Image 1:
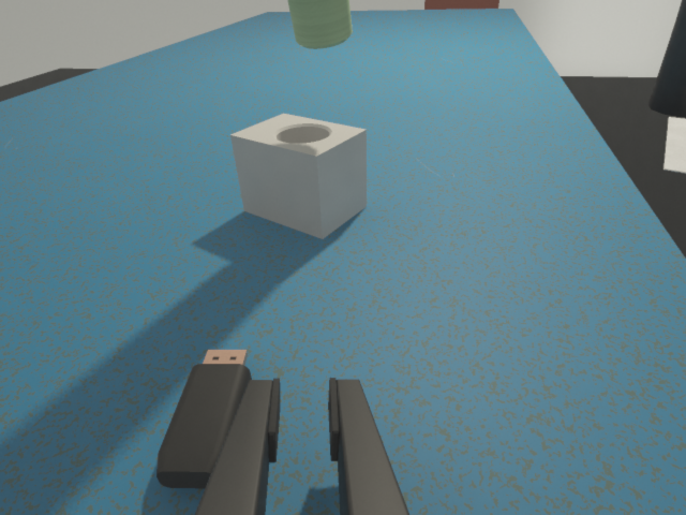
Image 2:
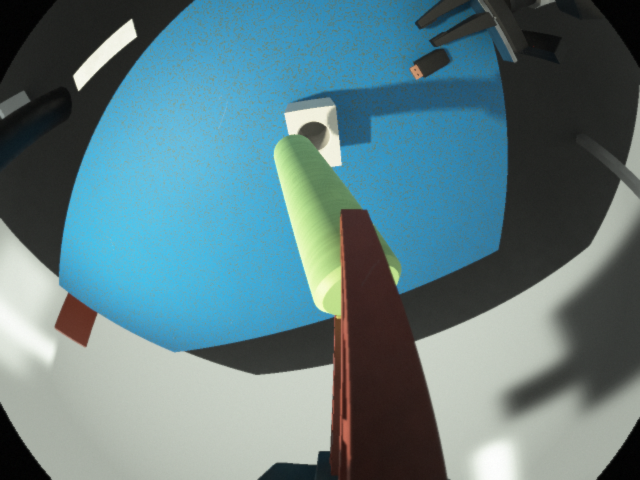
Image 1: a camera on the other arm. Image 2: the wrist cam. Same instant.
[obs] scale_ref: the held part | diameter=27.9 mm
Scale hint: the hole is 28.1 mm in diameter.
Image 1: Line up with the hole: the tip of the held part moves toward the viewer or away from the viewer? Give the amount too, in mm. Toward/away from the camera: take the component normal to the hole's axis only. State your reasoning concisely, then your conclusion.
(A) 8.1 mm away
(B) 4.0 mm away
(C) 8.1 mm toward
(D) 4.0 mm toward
Image 1: leading end at (324, 39), hole at (302, 132)
Image 2: leading end at (293, 152), hole at (313, 137)
Let g be the gap along the axis, d the offset away from image 1's camera, and s the offset to the right in image 1
s ≈ 14.1 mm
In image 1 it looks 42.8 mm out along the axis: 0.95 g + 0.32 d - 0.01 s = 42.8
In image 2 it looks -15.3 mm across the axis (right is positive): -0.76 d - 0.65 s = -15.3
Solving: g = 42.5 mm, d = 8.1 mm
Answer: C
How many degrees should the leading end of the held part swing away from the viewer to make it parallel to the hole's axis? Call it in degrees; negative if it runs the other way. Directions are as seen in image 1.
-10
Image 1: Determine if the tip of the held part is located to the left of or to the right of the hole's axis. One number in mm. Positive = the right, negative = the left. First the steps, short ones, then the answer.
Leading end at (324, 39), hole at (302, 132)
Gap along the axis ≈ 42.6 mm
Pushed straight in, it lands at (329, 126)
Its miss has a component of 26.6 px to the right
Scale that way ≈ 1.88 px/mm
Offset = 26.6 / 1.88 = 14.1 mm
Answer: 14.1
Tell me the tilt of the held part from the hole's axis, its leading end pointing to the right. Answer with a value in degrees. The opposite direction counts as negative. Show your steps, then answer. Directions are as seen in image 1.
Leading end at (324, 39)
10 mm back along its center line: (321, 17)
If it were straight, that would be at (323, 16)
The difference has a component of 2.3 px to the left
At about 2.12 px/mm, that's 2.3 / 2.12 = 1.1 mm
Its rear end leans asin(1.1 / 10) = 6° that way, so its leading end points to the right
Answer: 6
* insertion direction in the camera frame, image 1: [0.04, 0.82, 0.57]
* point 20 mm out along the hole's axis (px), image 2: (315, 145)
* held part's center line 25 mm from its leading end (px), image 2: (300, 165)
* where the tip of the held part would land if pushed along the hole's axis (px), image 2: (295, 133)
